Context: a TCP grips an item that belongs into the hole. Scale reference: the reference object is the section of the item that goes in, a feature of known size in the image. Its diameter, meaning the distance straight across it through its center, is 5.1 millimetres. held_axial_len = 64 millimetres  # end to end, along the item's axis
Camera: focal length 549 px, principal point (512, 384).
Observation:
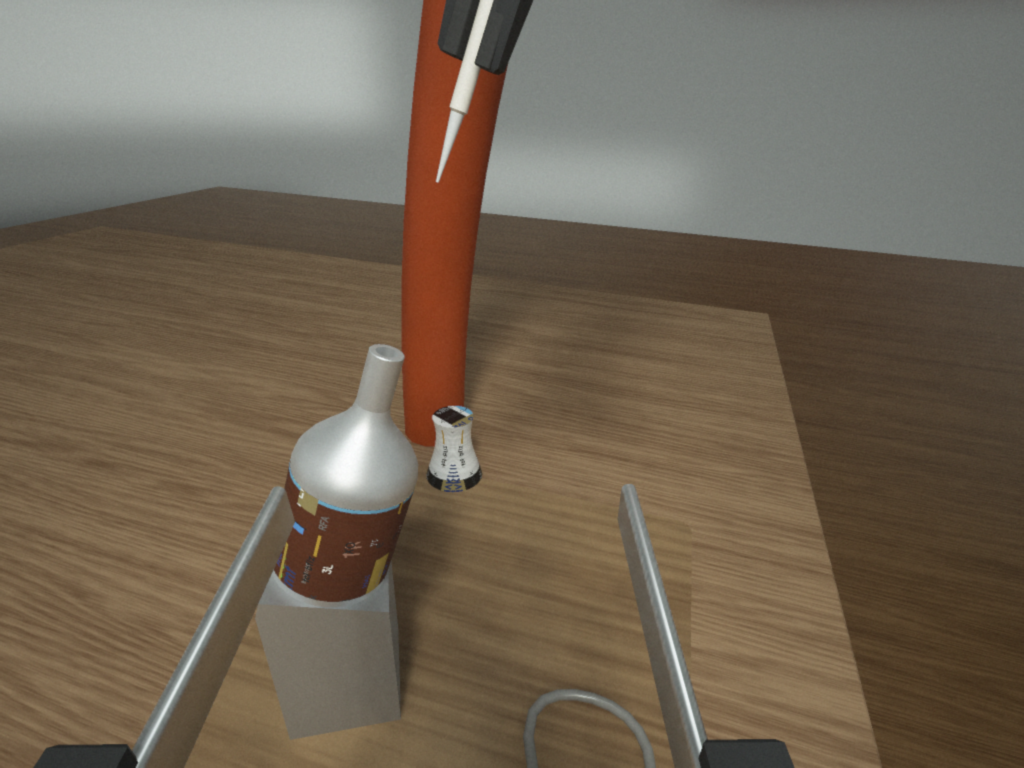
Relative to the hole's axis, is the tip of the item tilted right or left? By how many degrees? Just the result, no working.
Left, 1°
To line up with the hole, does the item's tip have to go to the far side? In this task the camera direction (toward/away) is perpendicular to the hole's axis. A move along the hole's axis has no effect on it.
No
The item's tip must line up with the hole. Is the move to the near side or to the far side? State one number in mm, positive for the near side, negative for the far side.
3
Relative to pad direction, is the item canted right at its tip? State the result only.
Yes
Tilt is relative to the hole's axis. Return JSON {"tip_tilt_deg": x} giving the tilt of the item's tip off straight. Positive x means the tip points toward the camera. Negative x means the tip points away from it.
{"tip_tilt_deg": 2}
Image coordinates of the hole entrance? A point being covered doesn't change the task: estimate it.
(387, 352)
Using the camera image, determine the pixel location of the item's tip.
(437, 182)
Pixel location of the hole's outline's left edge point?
(375, 349)
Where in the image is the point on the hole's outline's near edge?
(385, 356)
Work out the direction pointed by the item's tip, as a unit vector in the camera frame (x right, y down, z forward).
[-0.34, 0.87, 0.36]
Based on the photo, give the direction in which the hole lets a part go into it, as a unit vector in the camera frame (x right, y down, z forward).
[-0.33, 0.86, 0.40]
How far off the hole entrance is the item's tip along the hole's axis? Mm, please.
74 mm
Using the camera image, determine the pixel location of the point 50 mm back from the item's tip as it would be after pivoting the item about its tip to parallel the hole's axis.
(475, 39)
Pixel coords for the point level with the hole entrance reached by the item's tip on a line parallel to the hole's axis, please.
(391, 350)
